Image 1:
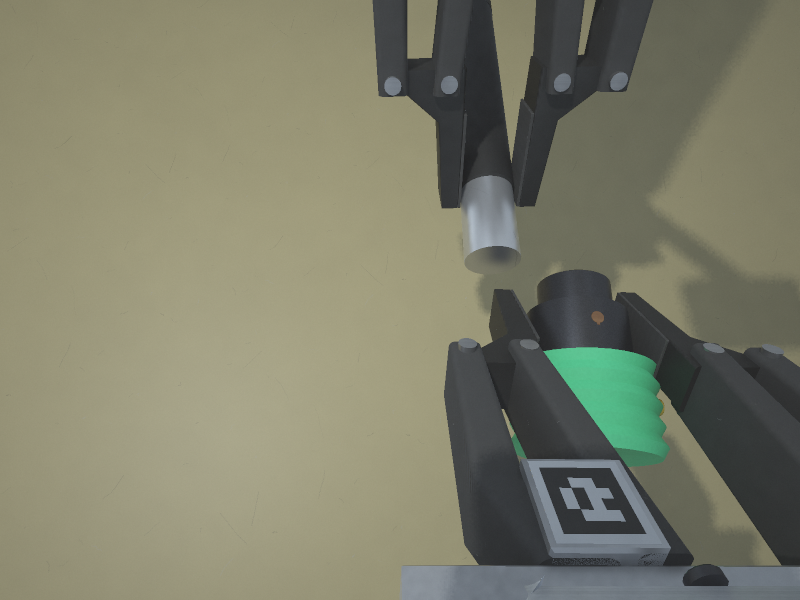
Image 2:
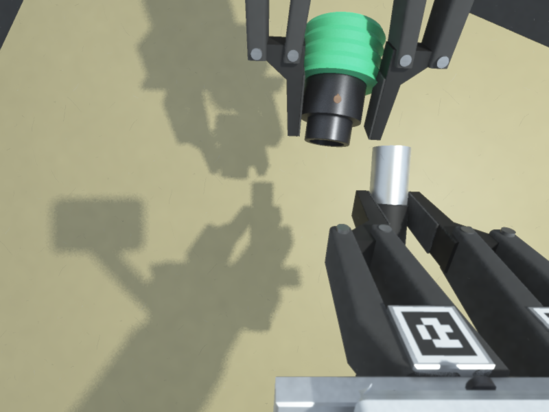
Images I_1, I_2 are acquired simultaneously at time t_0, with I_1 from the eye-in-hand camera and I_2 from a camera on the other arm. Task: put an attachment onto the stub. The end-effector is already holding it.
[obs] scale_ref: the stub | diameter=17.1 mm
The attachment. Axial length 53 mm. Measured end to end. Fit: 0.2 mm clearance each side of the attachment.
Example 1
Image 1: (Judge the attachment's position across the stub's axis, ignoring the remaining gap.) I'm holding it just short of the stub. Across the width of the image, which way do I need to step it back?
To the left.
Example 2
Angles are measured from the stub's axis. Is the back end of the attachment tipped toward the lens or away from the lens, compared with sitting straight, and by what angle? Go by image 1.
Toward the lens, 2°
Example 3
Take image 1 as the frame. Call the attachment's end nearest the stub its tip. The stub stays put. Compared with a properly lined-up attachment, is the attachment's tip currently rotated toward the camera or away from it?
The tip is rotated 2° away from the camera.
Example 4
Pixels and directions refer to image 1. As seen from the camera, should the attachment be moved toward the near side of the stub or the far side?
near
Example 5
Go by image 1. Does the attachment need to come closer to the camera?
Yes.
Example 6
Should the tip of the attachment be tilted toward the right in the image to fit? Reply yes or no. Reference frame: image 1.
no
